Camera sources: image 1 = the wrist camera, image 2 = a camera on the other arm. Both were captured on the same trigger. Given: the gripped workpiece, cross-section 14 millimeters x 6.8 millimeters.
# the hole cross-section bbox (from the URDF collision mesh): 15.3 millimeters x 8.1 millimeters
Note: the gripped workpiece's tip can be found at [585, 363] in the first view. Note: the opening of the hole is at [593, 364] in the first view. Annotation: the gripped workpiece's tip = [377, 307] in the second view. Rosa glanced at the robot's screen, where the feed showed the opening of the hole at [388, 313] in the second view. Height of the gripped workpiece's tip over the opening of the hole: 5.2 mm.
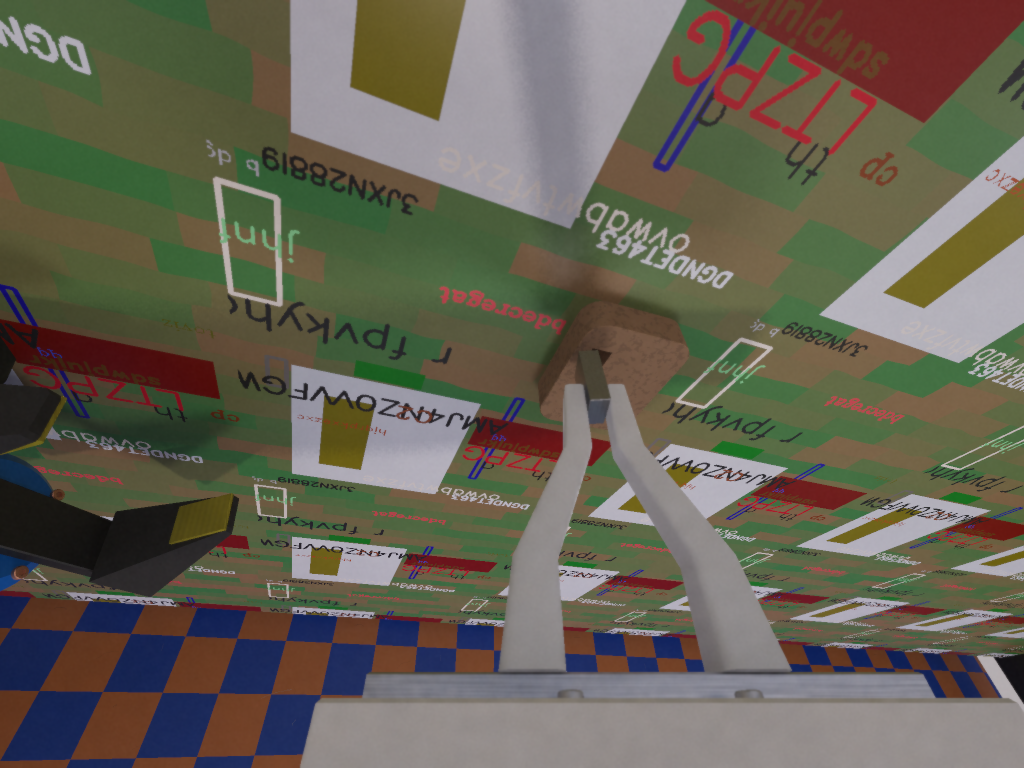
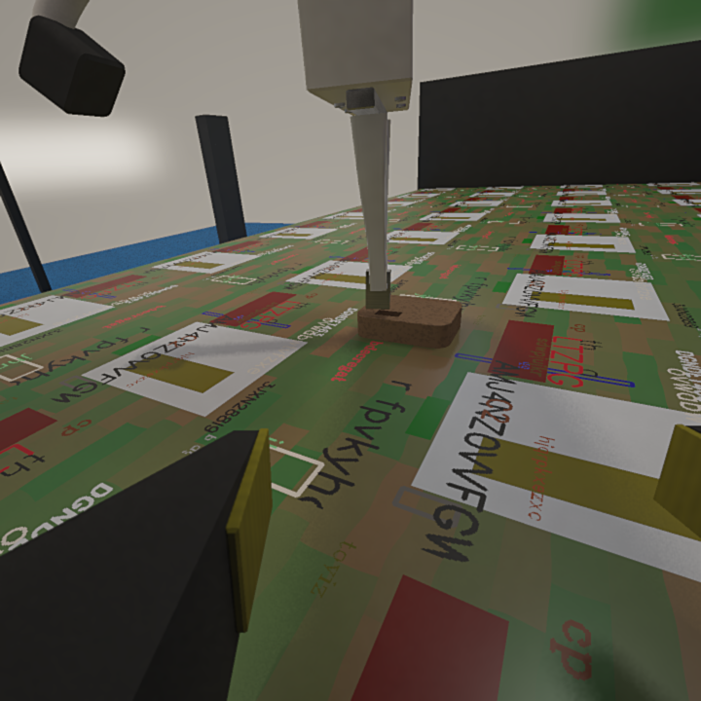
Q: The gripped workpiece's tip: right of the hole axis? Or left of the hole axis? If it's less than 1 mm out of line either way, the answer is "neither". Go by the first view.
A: left
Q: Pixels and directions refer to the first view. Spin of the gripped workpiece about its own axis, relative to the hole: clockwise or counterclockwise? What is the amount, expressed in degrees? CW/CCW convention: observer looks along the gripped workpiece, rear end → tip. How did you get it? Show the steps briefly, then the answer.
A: Across its tip, its midline runs from [576, 363] to [594, 362]
Matched to the hole, that would run from [577, 361] to [593, 364]
So it's rolled about 19° counterclockwise
Answer: counterclockwise, 19 degrees
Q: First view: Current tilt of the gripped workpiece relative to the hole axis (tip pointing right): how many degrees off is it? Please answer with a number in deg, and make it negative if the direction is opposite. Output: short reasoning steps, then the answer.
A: Tip at [585, 363]
20 mm back along its center line: [596, 407]
If it were straight, that would be at [593, 406]
The difference has a component of 2.3 px right
At about 3.02 px/mm, that's 2.3 / 3.02 = 0.8 mm
Its rear end leans asin(0.8 / 20) = 2° that way, so its tip points left
Answer: -2
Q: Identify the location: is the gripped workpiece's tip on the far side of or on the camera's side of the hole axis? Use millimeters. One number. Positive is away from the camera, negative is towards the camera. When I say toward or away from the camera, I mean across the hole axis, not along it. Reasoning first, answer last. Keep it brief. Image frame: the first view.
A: The first view: tip at [585, 363], hole at [593, 364]
The second view: tip at [377, 307], hole at [388, 313]
Let g be the gap along the axis, d the offset away from the first view's camera, and s the offset to the right in the first view
s ≈ -2.7 mm
In the first view it looks -0.8 mm out along the axis: 0.74 g + 0.67 d + 0.01 s = -0.8
In the second view it looks -6.2 mm across the axis (right is positive): 0.98 d - 0.22 s = -6.2
Solving: g = 5.2 mm, d = -6.9 mm
Answer: -6.9
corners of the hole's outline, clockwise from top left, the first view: [592, 348], [612, 352], [593, 378], [575, 374]
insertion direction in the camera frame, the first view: [-0.02, -0.75, 0.66]
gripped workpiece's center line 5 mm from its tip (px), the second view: [378, 299]
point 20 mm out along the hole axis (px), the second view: [388, 280]
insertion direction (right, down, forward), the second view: [0.06, 0.90, 0.44]
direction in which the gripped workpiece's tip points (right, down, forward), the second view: [0.02, 0.92, 0.40]
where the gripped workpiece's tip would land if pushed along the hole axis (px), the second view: [378, 316]
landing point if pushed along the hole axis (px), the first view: [583, 353]
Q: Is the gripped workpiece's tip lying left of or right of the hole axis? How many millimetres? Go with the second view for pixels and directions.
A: left, 6.2 mm
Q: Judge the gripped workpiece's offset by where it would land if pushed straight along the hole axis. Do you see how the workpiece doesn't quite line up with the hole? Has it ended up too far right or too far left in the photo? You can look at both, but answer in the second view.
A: It's ended up too far left.
